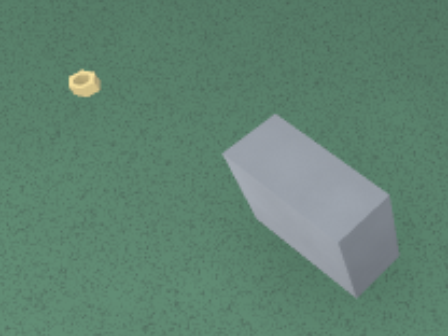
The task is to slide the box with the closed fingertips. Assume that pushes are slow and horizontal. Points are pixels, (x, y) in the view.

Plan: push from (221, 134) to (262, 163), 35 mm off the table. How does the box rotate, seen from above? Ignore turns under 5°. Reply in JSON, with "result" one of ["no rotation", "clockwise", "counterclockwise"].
{"result": "no rotation"}
